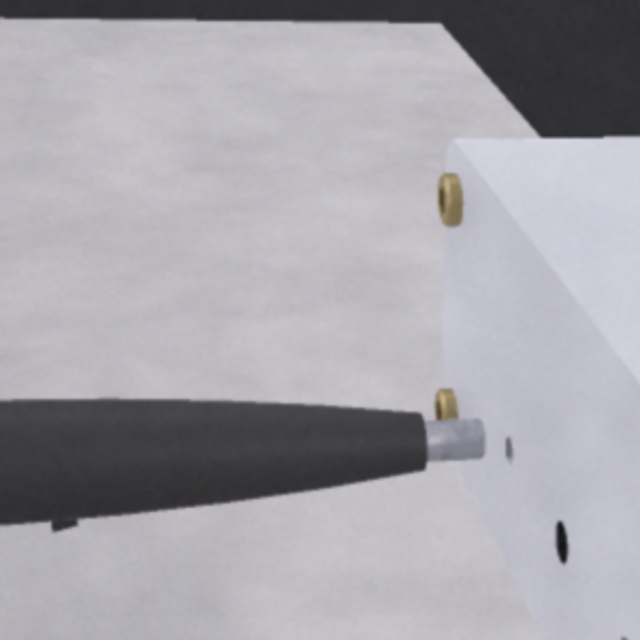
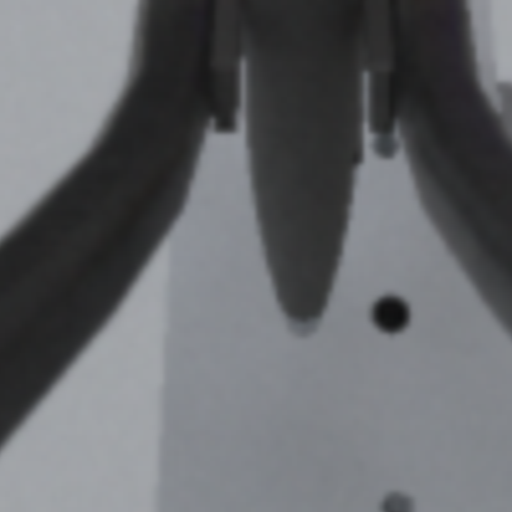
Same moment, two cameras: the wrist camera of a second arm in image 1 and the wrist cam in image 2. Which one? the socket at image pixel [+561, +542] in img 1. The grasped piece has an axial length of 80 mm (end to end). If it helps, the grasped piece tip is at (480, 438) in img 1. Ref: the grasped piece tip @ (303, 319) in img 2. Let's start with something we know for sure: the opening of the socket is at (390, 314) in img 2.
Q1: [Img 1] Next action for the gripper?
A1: Shift the grasped piece 9.6 mm toward the bottom of the picture and 1.2 mm away from the viewer. Then slide it straight in.
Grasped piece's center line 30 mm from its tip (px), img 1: (118, 457)
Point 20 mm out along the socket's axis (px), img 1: (337, 563)
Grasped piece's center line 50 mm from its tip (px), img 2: (303, 39)
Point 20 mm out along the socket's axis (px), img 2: (401, 217)
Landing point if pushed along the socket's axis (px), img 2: (301, 350)
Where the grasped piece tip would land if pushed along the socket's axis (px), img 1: (555, 433)
